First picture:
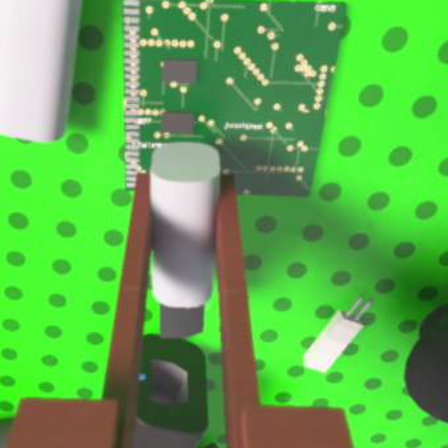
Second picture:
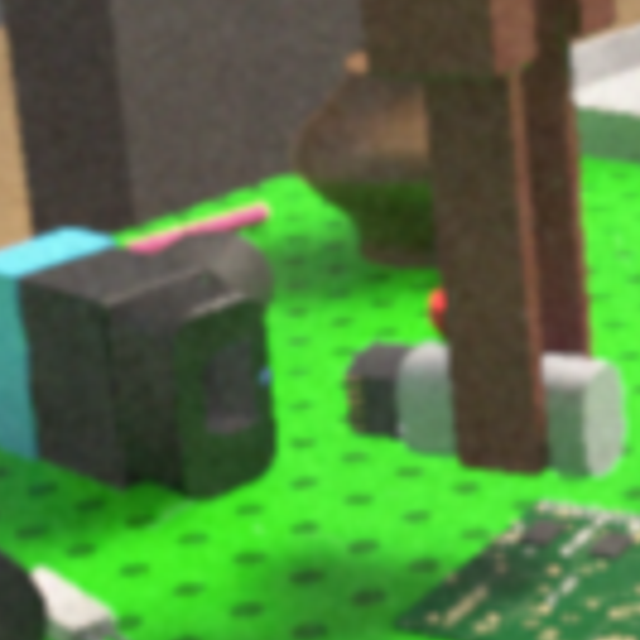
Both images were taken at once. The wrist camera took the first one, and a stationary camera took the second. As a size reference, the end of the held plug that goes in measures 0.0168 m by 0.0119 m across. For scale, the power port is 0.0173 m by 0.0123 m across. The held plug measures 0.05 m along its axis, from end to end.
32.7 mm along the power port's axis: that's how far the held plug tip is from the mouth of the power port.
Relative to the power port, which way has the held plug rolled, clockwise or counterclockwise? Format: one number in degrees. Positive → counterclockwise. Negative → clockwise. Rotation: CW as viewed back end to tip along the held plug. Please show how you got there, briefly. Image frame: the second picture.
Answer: Across its tip, its midline runs from (357, 349) to (365, 435)
Matched to the power port, that would run from (356, 350) to (366, 435)
So it's rolled about 1° clockwise
Answer: -1

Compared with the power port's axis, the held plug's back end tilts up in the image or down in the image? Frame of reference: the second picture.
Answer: up

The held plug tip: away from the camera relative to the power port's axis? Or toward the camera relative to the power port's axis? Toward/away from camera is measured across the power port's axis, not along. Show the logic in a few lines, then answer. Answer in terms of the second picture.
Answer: The second picture: tip at (361, 393), power port at (229, 390)
The first picture: tip at (182, 317), power port at (169, 382)
Let g be the gap along the axis, d the offset away from the second picture's camera, and s the offset downward in the second picture
s ≈ -6.9 mm
In the second picture it looks 23.4 mm out along the axis: 0.67 g + 0.74 d + 0.01 s = 23.4
In the first picture it looks -3.7 mm across the axis (right is positive): -0.97 d + 0.25 s = -3.7
Solving: g = 32.8 mm, d = 2.0 mm
Answer: away

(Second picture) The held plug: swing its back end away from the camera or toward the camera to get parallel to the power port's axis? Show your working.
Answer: If it were straight, the held plug would be seen about 46° from end-on
It's seen about 59° from end-on
Its back end leans 59 - 46 = 13° away from the camera, so its tip points toward the camera
Answer: toward
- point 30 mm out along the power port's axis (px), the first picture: (196, 316)
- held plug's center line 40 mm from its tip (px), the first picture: (184, 196)
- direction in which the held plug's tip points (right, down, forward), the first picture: [0.01, 0.81, 0.59]
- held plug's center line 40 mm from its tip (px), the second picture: (555, 414)
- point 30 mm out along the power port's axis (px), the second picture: (333, 423)
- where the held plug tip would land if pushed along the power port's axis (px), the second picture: (247, 358)
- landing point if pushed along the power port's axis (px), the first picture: (152, 391)

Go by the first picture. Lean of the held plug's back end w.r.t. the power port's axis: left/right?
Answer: left
